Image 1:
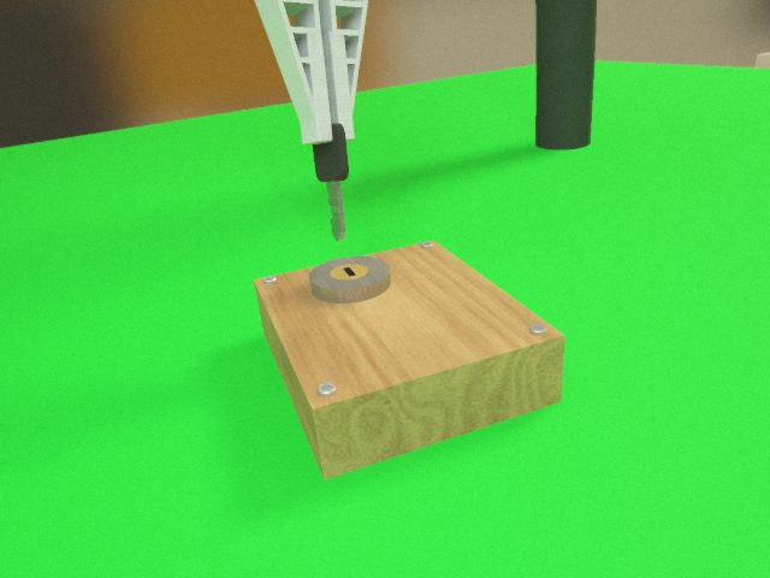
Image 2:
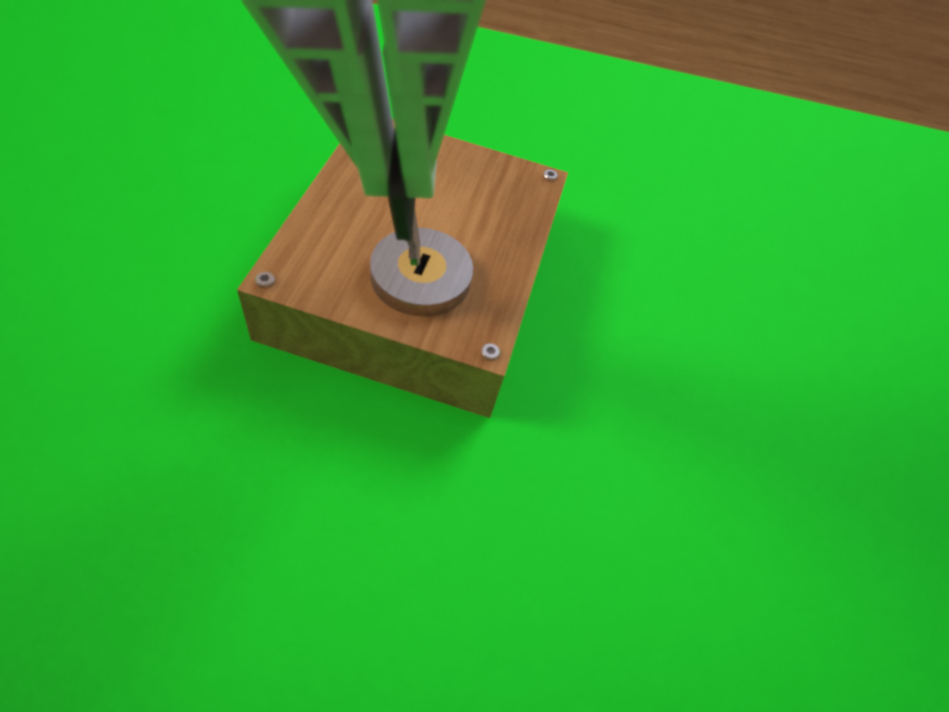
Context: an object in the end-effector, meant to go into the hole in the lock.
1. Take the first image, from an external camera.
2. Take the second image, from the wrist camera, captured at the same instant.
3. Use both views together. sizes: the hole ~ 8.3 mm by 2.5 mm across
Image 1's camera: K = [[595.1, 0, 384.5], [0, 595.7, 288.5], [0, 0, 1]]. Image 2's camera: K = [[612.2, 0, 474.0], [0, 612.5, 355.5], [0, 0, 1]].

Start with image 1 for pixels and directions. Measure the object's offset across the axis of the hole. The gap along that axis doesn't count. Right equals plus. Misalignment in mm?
-2.3 mm

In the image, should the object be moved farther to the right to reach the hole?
Yes

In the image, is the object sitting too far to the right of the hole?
No

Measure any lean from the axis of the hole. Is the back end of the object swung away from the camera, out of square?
Yes

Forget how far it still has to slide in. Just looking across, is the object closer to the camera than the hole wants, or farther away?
farther away

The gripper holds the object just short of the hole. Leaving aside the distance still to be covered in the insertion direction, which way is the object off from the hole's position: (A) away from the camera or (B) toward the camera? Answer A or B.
A
